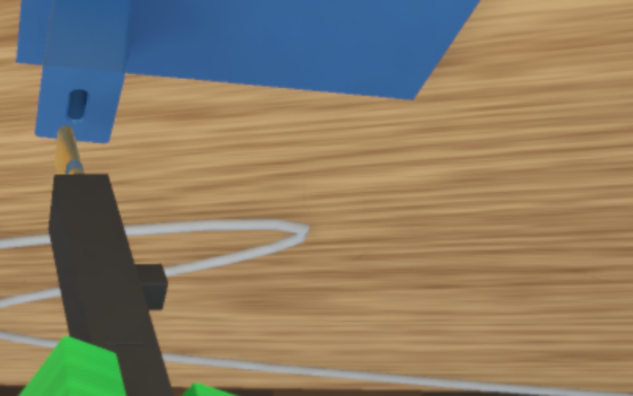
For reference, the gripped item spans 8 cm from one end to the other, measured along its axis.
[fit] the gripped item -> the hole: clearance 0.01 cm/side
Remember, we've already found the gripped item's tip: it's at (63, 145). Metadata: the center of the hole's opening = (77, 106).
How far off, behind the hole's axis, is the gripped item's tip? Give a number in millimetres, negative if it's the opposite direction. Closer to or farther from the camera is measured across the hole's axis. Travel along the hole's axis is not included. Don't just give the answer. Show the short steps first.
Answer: Leading end at (63, 145), hole at (77, 106)
Gap along the axis ≈ 6.0 mm
Pushed straight in, it lands at (67, 117)
Its miss has a component of 11.4 px away from the viewer
Scale that way ≈ 3.76 px/mm
Offset = 11.4 / 3.76 = 3.0 mm
So: 3.0

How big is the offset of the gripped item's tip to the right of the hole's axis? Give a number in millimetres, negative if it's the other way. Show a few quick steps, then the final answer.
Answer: Leading end at (63, 145), hole at (77, 106)
Gap along the axis ≈ 6.0 mm
Pushed straight in, it lands at (67, 117)
Its miss has a component of 9.0 px to the left
Scale that way ≈ 5.77 px/mm
Offset = 9.0 / 5.77 = 1.6 mm
So: -1.6

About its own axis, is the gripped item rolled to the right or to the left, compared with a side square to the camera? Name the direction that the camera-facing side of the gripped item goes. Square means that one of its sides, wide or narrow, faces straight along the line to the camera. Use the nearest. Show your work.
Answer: Across its leading end, its midline runs from (55, 145) to (71, 145)
Square to the camera, that would run from (56, 147) to (71, 143)
So it's rolled about 18° to the right
So: right

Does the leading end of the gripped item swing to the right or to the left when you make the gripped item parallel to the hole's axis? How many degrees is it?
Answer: 11° right

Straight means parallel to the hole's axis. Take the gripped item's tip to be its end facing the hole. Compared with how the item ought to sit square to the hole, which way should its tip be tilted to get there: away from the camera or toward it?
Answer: Toward it

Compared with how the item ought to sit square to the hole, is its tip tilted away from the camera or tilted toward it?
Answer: Away from the camera
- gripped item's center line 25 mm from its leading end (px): (83, 226)
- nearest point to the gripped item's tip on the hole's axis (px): (73, 135)
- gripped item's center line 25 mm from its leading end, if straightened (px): (47, 269)
